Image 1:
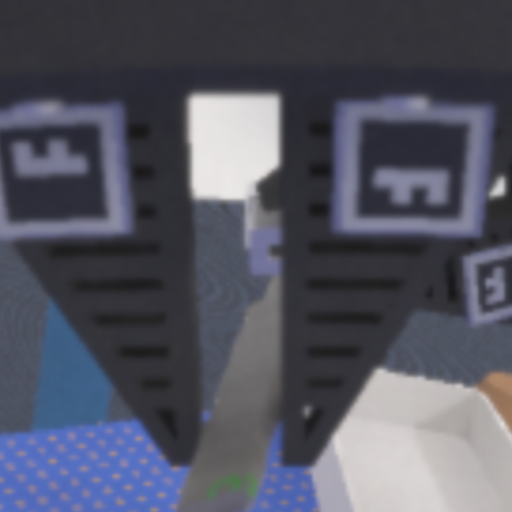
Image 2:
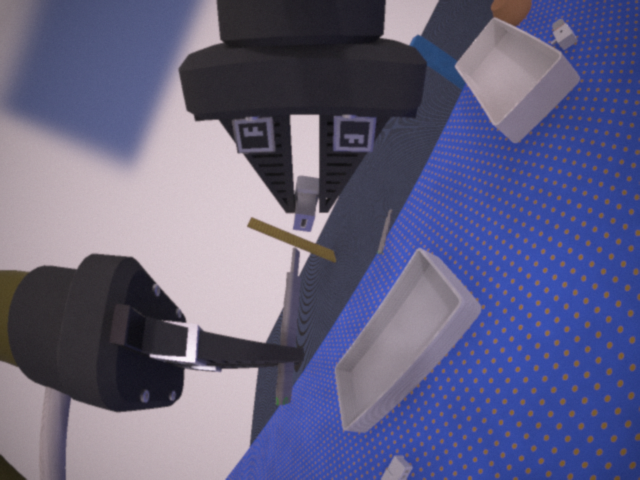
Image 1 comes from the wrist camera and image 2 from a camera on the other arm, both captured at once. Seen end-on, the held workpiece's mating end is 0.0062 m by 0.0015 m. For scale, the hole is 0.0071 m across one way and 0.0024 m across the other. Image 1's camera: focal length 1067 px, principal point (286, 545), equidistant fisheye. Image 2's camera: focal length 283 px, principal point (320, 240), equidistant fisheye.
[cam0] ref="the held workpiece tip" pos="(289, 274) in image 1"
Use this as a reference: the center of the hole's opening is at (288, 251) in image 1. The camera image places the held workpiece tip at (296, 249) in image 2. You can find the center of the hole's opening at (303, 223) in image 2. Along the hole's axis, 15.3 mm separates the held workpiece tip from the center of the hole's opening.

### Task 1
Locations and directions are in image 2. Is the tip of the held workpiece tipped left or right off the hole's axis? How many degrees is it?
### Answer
0°
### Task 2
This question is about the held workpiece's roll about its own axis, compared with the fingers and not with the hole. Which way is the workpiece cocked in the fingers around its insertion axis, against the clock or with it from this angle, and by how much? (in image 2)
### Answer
Against the clock, 26°
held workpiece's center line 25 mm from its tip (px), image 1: (267, 340)
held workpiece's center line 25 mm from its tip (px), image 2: (291, 303)
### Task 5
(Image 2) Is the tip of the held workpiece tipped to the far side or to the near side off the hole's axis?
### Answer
near side
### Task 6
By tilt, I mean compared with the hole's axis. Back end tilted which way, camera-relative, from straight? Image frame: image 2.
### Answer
Away from the camera.
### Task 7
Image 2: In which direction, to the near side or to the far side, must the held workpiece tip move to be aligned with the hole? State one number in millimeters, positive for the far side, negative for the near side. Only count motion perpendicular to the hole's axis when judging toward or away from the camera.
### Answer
0.2
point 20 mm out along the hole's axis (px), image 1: (289, 296)
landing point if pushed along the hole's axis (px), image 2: (299, 222)
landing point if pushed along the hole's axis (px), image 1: (288, 241)
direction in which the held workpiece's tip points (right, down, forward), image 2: [0.06, -0.92, 0.39]
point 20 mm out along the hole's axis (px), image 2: (300, 259)
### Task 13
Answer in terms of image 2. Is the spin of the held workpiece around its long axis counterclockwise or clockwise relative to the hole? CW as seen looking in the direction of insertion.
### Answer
counterclockwise
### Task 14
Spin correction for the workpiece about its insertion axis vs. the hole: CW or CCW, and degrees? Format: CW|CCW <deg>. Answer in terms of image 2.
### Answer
CW 26
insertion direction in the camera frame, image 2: [0.05, -0.85, 0.52]
